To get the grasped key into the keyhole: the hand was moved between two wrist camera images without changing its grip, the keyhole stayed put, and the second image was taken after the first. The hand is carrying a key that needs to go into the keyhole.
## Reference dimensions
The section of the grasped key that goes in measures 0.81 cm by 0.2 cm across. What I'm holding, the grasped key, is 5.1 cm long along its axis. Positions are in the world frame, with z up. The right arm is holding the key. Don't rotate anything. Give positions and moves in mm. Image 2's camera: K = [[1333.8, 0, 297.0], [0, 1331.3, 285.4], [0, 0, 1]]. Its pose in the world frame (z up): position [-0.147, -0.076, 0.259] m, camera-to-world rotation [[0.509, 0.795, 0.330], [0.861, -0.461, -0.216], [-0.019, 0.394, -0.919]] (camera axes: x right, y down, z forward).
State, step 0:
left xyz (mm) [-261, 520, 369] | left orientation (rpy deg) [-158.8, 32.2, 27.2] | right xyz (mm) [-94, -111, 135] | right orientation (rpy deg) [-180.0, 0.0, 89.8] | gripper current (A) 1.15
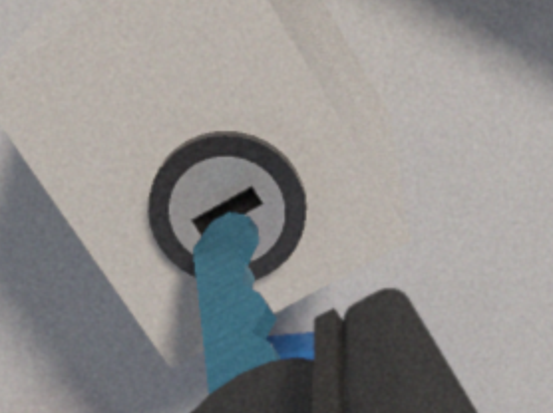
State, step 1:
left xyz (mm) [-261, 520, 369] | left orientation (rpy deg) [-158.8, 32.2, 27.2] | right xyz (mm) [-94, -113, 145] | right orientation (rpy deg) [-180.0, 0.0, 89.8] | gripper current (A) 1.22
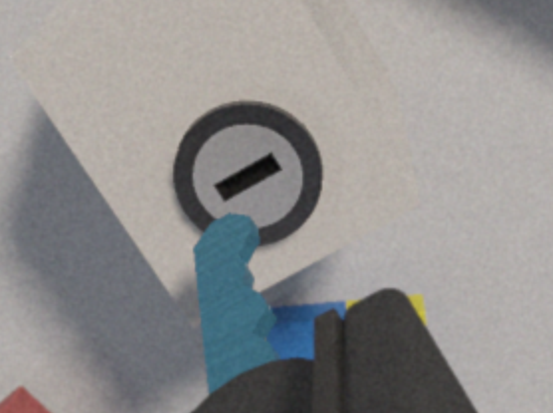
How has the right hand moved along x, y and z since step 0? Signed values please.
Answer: [0, -2, 10]
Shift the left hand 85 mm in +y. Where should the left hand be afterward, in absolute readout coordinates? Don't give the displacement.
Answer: [-261, 605, 369]
